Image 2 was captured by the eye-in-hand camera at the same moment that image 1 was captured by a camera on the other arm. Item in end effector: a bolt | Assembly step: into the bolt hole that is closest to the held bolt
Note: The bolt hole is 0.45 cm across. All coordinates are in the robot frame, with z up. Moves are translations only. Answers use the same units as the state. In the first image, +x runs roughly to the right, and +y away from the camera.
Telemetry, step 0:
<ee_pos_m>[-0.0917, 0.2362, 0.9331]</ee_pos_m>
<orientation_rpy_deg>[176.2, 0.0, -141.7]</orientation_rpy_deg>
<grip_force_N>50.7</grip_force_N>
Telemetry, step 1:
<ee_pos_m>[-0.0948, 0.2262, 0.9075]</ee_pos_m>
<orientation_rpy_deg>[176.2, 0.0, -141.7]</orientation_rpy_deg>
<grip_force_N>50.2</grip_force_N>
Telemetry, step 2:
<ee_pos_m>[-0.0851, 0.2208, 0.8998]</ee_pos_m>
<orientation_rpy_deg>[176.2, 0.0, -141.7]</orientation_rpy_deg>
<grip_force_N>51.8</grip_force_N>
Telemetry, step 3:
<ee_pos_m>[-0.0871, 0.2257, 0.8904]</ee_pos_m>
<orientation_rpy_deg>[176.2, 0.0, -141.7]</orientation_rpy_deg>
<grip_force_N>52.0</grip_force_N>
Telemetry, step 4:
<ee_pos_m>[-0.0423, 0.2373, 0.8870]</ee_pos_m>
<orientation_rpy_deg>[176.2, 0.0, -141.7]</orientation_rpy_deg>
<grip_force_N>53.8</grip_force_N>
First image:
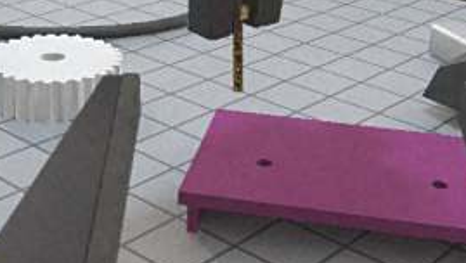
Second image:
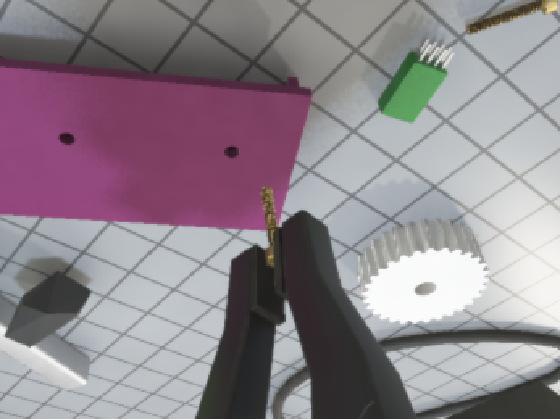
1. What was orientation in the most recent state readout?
[176.2, 0.0, -141.7]

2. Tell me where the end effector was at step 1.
[-0.0948, 0.2262, 0.9075]

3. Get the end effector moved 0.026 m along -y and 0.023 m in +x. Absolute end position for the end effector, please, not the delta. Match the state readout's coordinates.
[-0.0193, 0.2113, 0.8870]
